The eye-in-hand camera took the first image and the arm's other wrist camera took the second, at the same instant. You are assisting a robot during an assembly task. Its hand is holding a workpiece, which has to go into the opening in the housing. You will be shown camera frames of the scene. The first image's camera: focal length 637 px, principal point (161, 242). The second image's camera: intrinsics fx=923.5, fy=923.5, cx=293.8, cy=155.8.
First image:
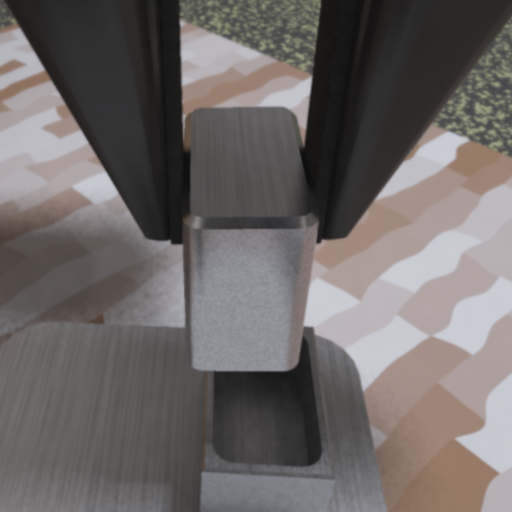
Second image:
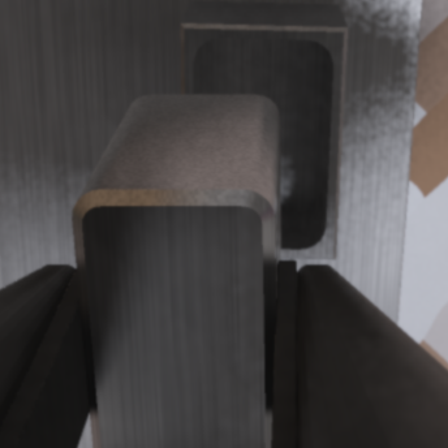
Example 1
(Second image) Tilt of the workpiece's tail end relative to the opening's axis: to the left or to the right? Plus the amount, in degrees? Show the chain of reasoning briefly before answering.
Leading end at (208, 211)
20 mm back along its center line: (182, 327)
If it were straight, that would be at (190, 325)
The difference has a component of 7.4 px to the left
At about 14.42 px/mm, that's 7.4 / 14.42 = 0.5 mm
Its tail end leans asin(0.5 / 20) = 1° that way, so its leading end points to the right
Answer: left, 1°

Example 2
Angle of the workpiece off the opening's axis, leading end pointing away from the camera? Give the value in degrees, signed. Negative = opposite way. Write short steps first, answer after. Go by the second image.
If it were straight, the workpiece would be seen about 23° from end-on
It's seen about 24° from end-on
Its tail end leans 24 - 23 = 1° further from the camera, so its leading end points nearer to the camera
Answer: -1

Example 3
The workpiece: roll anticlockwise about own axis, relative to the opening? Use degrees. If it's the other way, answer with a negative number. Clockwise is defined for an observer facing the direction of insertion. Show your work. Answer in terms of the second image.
Across its leading end, its midline runs from (144, 211) to (271, 211)
Matched to the opening, that would run from (144, 210) to (271, 213)
So it's rolled about 2° anticlockwise
Answer: 2
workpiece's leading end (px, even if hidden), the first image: (238, 304)
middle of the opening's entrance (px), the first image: (263, 390)
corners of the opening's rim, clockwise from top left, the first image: (214, 326), (306, 330), (324, 468), (212, 461)
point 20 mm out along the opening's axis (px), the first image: (277, 292)
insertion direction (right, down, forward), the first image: [0.02, 0.76, 0.65]
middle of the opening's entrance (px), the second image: (262, 148)
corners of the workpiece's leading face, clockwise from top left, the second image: (137, 101), (270, 101), (272, 313), (150, 313)
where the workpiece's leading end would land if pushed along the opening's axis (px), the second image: (218, 147)
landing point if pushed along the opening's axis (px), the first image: (231, 388)
